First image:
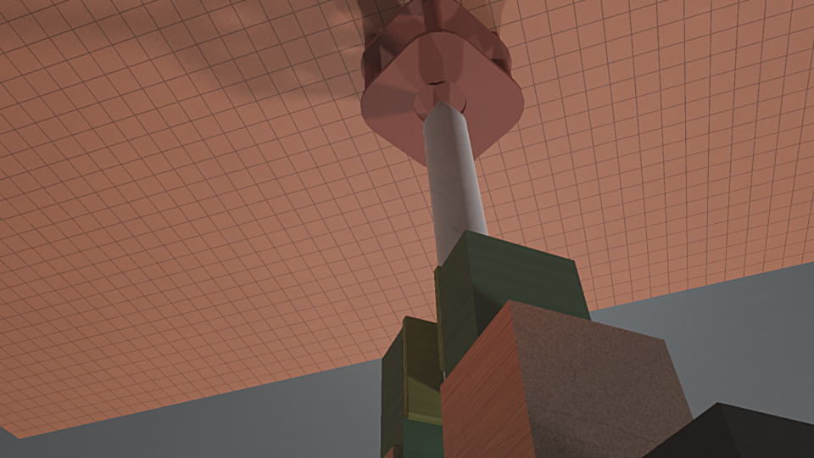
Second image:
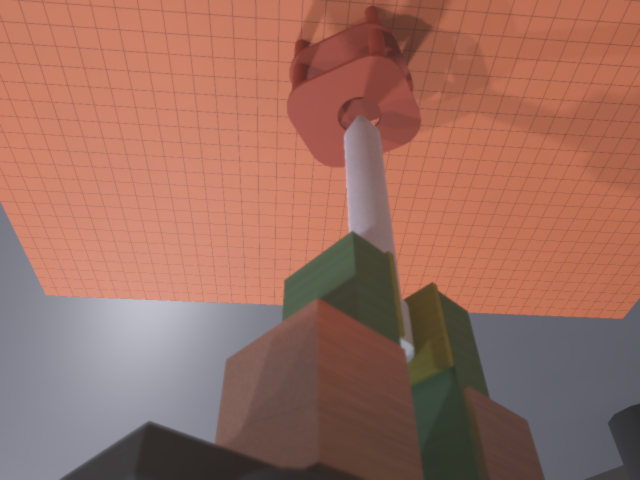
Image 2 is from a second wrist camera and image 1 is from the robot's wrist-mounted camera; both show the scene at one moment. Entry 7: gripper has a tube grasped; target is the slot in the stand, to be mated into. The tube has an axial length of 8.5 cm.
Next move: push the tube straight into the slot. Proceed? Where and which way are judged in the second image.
Yes. It's lined up and straight, so guide it straight in.
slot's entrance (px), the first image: [440, 104]
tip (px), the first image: [441, 104]
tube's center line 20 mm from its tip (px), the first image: [448, 150]
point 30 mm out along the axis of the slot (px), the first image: [450, 175]
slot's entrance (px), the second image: [359, 116]
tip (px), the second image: [360, 118]
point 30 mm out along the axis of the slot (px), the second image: [364, 177]
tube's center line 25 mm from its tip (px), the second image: [365, 168]
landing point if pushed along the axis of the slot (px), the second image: [360, 116]
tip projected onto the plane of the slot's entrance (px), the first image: [440, 102]
